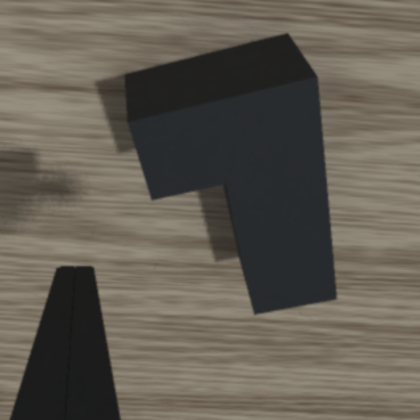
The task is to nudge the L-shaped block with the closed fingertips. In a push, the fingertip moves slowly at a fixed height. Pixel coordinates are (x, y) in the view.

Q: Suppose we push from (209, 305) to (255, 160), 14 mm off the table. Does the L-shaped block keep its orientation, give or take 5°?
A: No.
